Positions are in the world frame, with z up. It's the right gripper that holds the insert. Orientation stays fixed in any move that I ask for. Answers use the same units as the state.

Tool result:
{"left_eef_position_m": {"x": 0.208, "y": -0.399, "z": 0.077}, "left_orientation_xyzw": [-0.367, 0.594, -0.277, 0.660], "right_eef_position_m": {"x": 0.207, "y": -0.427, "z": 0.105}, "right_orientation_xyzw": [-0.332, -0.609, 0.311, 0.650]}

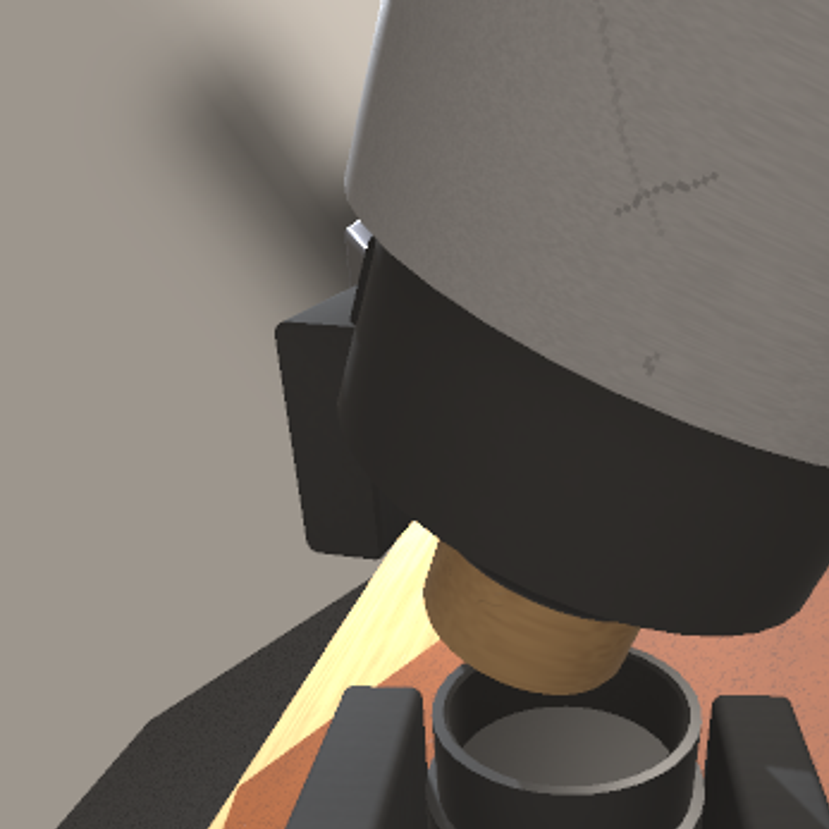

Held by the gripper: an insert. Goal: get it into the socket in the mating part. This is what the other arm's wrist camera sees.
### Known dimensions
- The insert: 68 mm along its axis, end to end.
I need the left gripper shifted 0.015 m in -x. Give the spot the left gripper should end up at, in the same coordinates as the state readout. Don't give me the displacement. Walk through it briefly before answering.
Now at {"x": 0.208, "y": -0.399, "z": 0.077}
Move by {"x": -0.015, "y": 0.000, "z": 0.000}
x: 0.208 - 0.015 = 0.193
y: -0.399 + 0.000 = -0.399
z: 0.077 + 0.000 = 0.077
=> {"x": 0.193, "y": -0.399, "z": 0.077}
